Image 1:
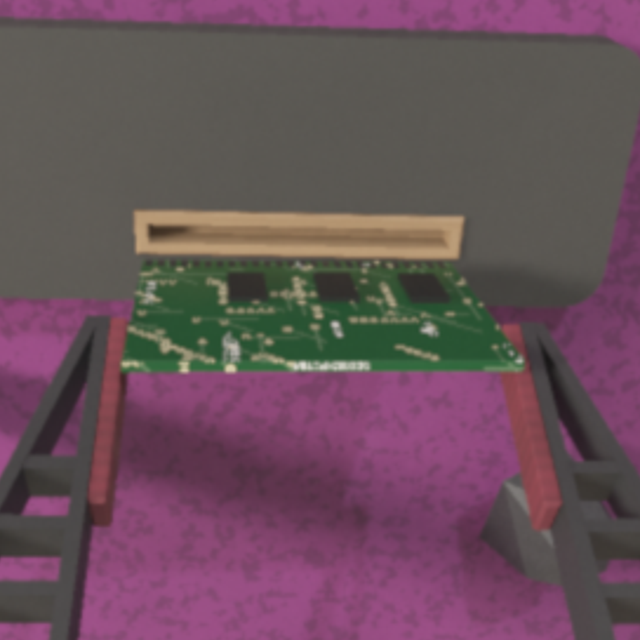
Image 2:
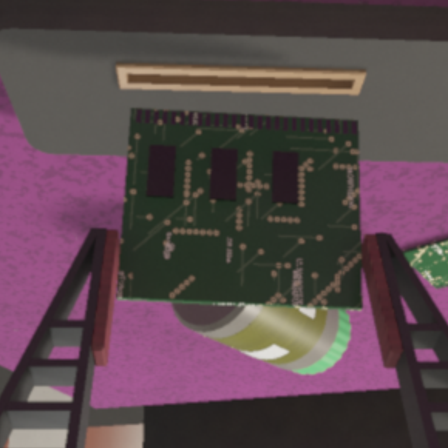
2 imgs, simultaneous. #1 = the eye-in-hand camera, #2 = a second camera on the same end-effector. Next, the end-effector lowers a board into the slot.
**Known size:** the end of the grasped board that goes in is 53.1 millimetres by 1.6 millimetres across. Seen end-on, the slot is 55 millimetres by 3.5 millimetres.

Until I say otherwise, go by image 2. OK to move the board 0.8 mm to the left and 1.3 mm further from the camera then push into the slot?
Not yet. Swing the board's back end 2° to the right and 4° nearer to the camera, pivoting on its leading end. Then make that move, and slide it straight in.
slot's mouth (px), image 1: (299, 236)
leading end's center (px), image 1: (298, 265)
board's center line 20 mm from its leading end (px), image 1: (308, 302)
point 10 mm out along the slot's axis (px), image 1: (302, 256)
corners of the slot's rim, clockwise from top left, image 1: (146, 223), (451, 230), (449, 248), (147, 243)
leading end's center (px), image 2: (245, 115)
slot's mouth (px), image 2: (241, 81)
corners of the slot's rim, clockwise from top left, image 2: (125, 73), (355, 79), (352, 89), (127, 83)
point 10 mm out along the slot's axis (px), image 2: (241, 116)
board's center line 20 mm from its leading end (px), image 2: (243, 192)
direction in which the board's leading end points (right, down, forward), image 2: [0.03, -0.97, 0.25]
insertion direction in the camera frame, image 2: [-0.01, -0.95, 0.33]
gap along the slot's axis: 10.8 mm
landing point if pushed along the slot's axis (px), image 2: (244, 77)
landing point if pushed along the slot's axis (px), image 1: (295, 243)
